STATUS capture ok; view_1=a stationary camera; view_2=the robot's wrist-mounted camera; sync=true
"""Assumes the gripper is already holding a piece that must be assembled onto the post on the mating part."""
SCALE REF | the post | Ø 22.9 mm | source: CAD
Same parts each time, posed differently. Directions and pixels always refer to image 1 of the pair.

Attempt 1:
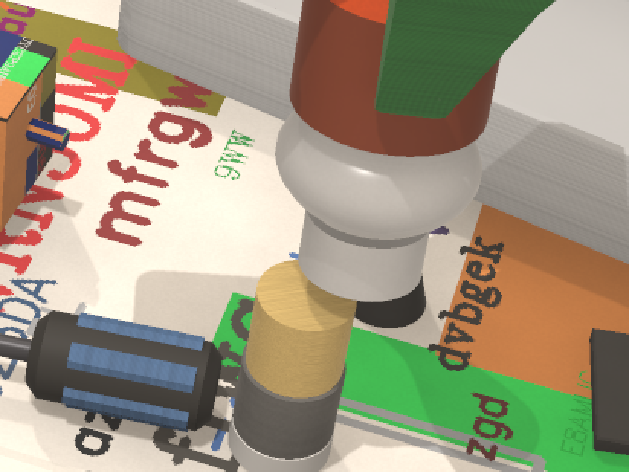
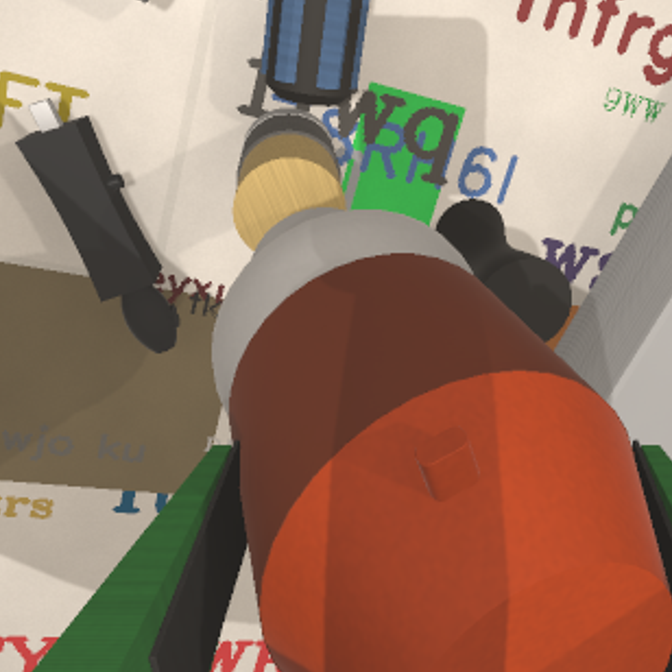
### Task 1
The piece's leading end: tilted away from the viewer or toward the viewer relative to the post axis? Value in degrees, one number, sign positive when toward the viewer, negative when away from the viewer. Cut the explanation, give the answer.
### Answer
9.4

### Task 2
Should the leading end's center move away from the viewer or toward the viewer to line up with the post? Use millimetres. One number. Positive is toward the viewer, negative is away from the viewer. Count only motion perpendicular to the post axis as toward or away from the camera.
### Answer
7
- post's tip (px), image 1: [306, 295]
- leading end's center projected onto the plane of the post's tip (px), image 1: [355, 283]
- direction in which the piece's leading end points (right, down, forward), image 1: [-0.07, 0.84, 0.53]
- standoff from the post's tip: 6 mm

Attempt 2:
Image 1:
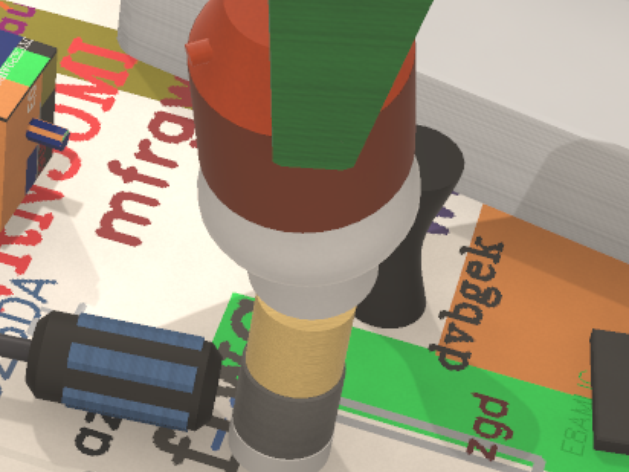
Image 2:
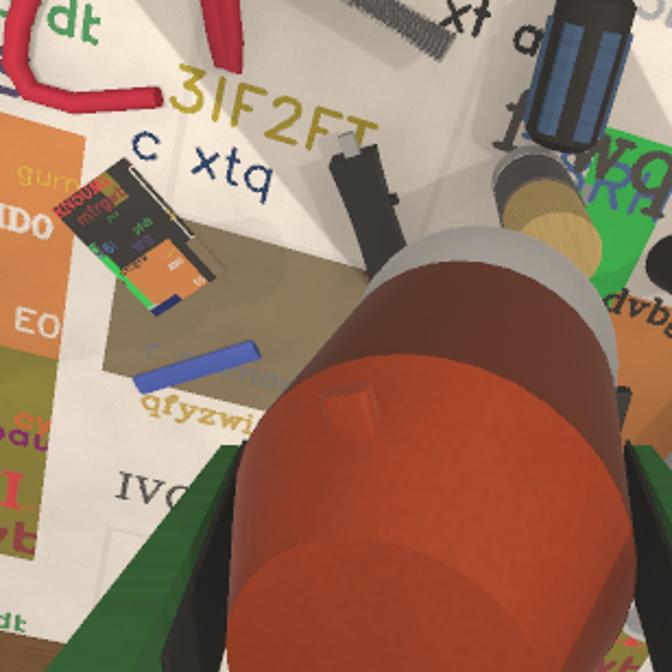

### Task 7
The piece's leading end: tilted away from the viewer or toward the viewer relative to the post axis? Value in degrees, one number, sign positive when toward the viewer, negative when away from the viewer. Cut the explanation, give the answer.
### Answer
-13.3

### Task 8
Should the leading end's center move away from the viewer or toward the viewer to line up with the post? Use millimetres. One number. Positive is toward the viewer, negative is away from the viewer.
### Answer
-17
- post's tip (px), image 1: [306, 295]
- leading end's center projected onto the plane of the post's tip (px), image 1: [296, 348]
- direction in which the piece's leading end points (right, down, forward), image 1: [0.13, 0.60, 0.79]
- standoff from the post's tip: 26 mm

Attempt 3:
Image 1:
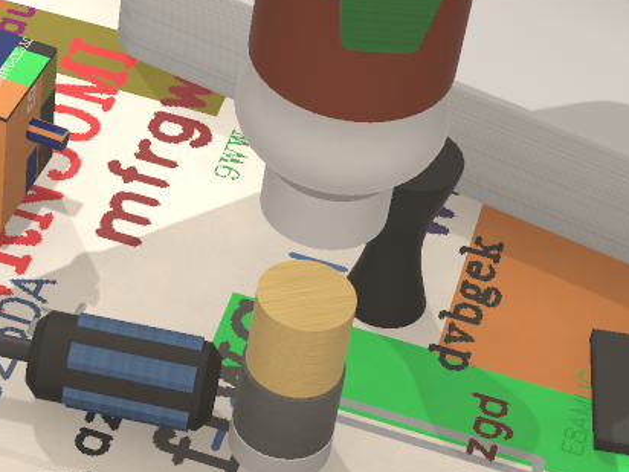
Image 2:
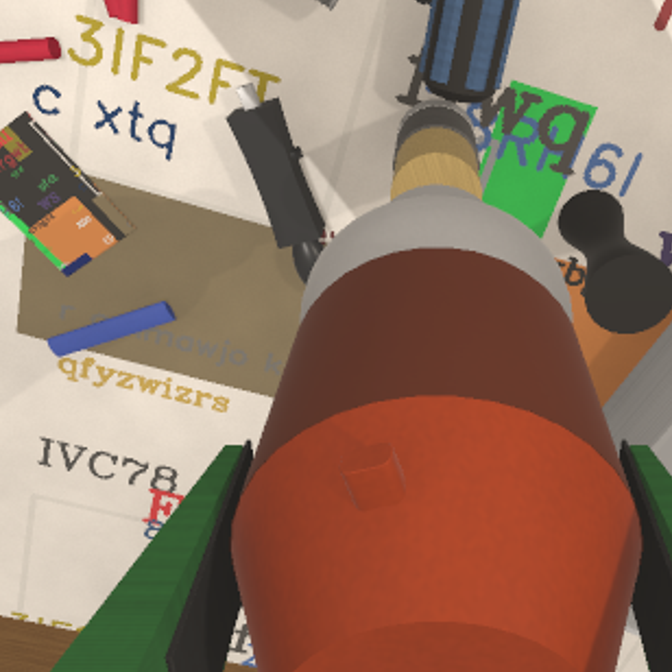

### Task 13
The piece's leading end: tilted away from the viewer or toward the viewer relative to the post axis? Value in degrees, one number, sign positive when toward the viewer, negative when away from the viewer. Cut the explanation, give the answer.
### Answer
0.0

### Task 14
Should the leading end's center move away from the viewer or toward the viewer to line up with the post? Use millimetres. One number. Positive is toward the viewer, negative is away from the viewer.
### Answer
0
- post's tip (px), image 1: [306, 295]
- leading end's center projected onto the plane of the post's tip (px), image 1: [306, 295]
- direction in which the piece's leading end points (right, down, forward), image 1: [-0.05, 0.75, 0.66]
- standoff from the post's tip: 28 mm

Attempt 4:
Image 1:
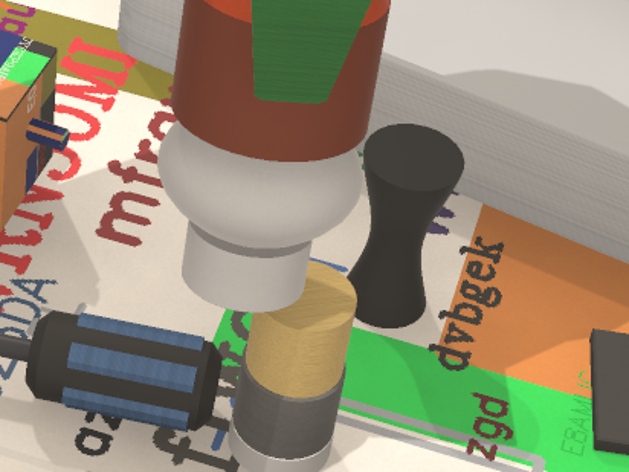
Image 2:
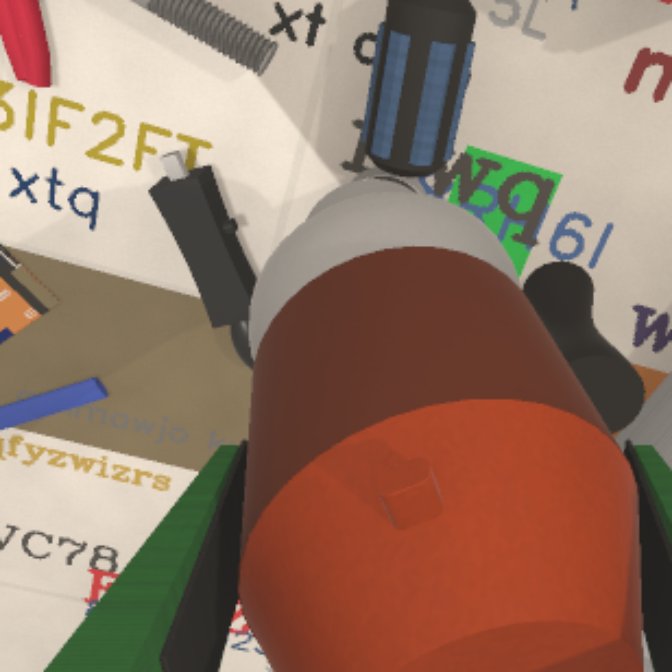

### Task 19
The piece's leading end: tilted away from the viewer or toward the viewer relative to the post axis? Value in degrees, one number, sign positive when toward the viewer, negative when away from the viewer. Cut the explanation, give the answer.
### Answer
12.1
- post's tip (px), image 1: [306, 295]
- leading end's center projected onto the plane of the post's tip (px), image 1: [241, 288]
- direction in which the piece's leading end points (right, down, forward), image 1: [-0.09, 0.87, 0.49]
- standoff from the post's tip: 3 mm
